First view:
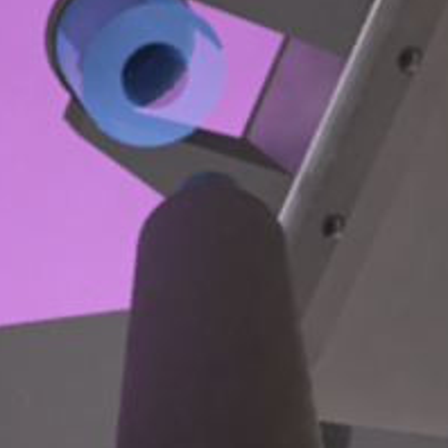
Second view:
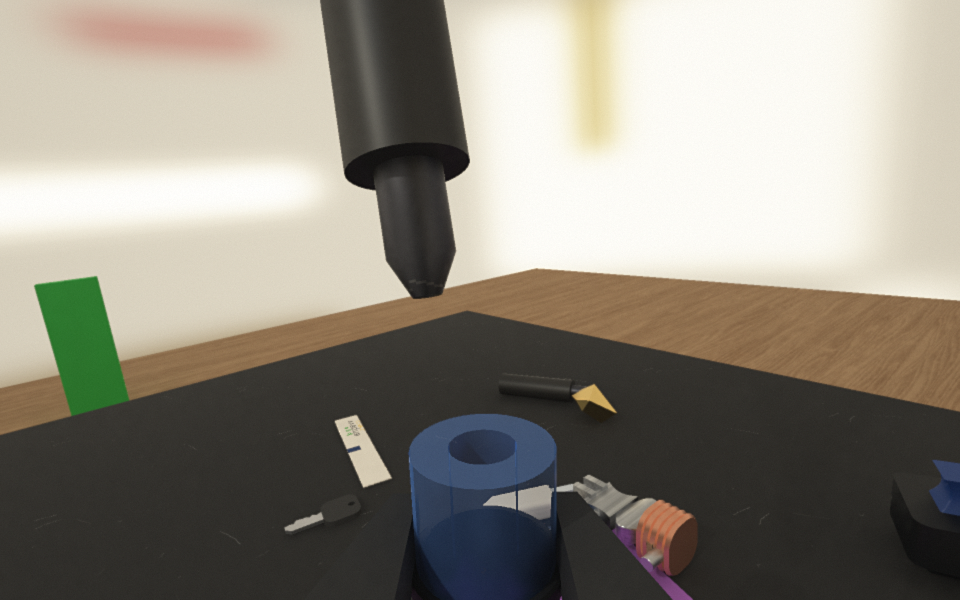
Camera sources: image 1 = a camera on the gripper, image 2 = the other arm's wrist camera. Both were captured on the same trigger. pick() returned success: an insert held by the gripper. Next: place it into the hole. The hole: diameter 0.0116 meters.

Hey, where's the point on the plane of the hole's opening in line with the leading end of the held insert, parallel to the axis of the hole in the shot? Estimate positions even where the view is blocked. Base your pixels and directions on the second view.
(436, 459)

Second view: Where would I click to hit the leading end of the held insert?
(427, 296)

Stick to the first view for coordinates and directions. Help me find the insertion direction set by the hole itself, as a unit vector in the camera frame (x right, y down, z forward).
[-0.31, -0.29, 0.91]

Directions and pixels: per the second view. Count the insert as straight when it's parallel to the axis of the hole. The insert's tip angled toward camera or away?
toward

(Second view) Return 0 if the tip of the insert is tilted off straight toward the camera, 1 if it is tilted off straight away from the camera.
0

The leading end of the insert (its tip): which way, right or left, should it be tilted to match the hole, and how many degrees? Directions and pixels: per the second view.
Left, 6°

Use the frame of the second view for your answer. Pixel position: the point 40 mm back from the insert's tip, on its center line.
(389, 44)

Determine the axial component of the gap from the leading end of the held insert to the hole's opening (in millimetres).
26.7 mm

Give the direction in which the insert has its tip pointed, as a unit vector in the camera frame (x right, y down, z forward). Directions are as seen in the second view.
[0.16, 0.98, -0.08]

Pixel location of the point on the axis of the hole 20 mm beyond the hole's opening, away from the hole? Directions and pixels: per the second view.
(478, 331)

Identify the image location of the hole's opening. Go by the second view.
(482, 445)

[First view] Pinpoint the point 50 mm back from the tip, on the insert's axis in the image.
(217, 399)

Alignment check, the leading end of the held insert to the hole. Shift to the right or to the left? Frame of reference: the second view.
right

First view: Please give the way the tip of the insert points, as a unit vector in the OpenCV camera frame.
[0.00, -0.30, 0.95]

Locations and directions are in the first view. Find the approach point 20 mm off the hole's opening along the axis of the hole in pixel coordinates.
(192, 117)

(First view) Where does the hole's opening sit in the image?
(154, 75)

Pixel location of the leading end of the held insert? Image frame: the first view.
(209, 187)

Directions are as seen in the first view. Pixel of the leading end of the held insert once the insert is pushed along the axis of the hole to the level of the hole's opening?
(157, 123)

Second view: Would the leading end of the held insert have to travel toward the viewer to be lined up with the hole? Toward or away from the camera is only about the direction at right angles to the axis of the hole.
no

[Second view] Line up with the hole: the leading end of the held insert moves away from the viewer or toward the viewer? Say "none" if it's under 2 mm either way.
away
